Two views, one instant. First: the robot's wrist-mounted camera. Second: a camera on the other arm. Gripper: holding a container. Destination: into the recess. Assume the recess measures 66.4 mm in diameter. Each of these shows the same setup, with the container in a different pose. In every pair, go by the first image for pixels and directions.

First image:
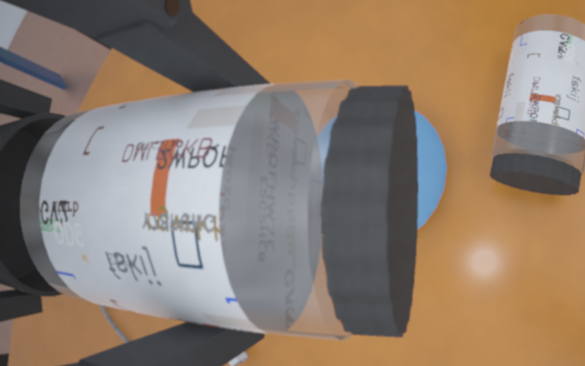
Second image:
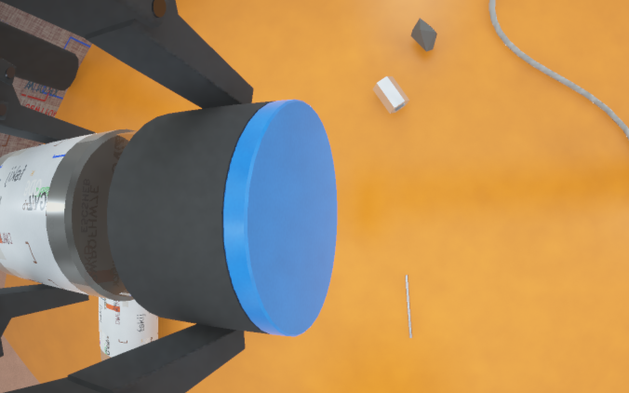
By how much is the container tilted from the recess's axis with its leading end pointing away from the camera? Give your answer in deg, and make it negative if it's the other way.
0

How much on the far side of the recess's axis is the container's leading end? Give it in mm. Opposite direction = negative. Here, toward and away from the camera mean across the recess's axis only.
0.0

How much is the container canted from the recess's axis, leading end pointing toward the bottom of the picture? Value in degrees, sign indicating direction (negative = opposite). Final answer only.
0

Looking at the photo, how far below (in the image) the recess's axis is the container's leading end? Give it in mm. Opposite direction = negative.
0.0

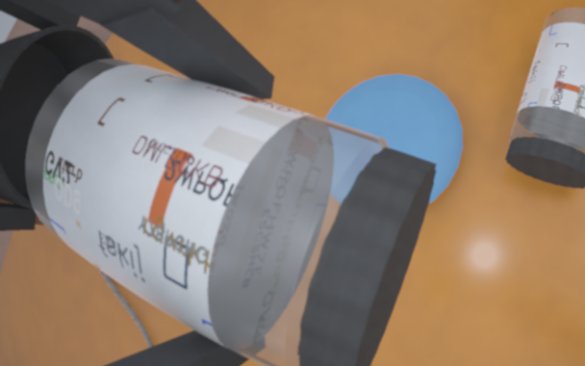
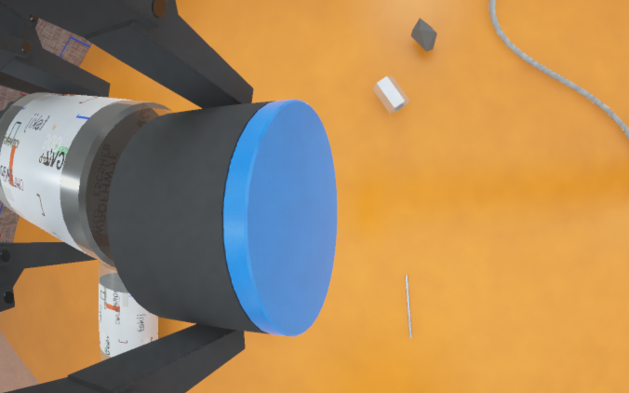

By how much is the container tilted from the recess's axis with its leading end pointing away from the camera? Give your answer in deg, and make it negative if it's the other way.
1

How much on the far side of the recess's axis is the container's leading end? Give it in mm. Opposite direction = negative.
2.2

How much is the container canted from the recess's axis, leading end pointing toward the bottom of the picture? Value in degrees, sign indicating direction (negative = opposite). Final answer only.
-12

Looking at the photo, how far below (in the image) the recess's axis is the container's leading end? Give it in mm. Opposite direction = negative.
10.8

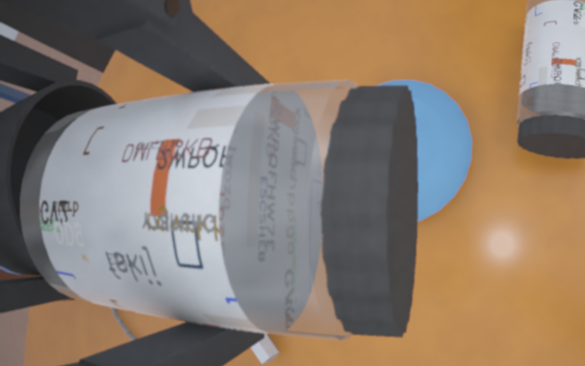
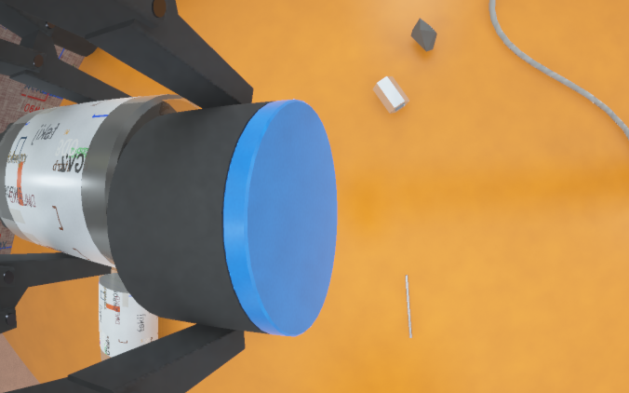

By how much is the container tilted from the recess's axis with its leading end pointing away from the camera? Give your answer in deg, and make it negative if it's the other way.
1

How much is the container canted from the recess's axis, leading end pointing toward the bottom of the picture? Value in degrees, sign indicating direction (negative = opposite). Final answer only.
-4

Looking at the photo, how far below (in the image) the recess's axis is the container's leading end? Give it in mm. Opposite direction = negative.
10.2
